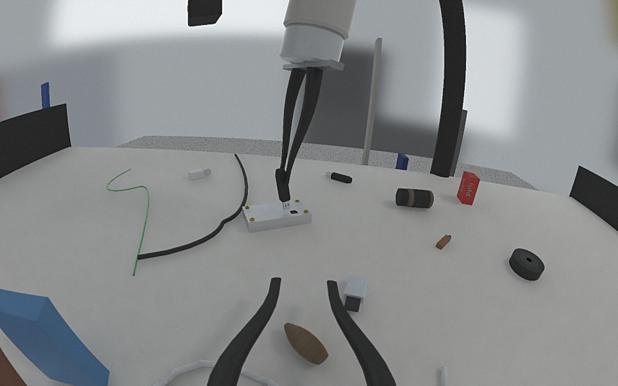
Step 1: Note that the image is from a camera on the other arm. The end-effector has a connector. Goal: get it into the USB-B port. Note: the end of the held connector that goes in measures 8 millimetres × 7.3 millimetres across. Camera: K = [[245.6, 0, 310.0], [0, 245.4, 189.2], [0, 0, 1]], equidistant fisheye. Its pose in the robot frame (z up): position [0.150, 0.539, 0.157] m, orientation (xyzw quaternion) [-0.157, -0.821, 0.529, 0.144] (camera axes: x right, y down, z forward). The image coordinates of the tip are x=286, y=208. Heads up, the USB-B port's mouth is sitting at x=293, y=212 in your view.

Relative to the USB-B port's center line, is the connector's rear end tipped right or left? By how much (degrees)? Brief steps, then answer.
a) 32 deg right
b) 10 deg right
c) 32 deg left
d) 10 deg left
Tip at x=286, y=208
30 mm back along its center line: x=282, y=185
If it were straight, that would be at x=287, y=184
The difference has a component of 4.4 px left
At about 0.88 px/mm, that's 4.4 / 0.88 = 5.0 mm
Its rear end leans asin(5.0 / 30) = 10° that way, so its tip points right
Final answer: d

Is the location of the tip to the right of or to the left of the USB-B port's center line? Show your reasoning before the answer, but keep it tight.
Tip at x=286, y=208, USB-B port at x=293, y=212
Gap along the axis ≈ 5.6 mm
Pushed straight in, it lands at x=286, y=212
Its miss has a component of 7.6 px left
Scale that way ≈ 0.83 px/mm
Offset = 7.6 / 0.83 = 9.2 mm
Final answer: left

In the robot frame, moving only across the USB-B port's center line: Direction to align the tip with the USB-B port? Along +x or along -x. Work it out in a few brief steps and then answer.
Move right ≈ 9.1 mm, along [-0.93, 0.36, 0.00]
Move to the far side ≈ 1.2 mm, along [-0.36, -0.93, 0.00]
x: 9.1 × -0.93 + 1.2 × -0.36 = -8.9 mm
Final answer: -x

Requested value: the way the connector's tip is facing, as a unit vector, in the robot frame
[-0.18, 0.01, -0.98]

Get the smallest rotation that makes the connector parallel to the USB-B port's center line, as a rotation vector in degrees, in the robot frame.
[0, -10, 0]

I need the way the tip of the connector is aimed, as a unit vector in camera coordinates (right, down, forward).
[0.09, 0.88, 0.46]

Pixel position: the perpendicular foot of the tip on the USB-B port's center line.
x=294, y=207
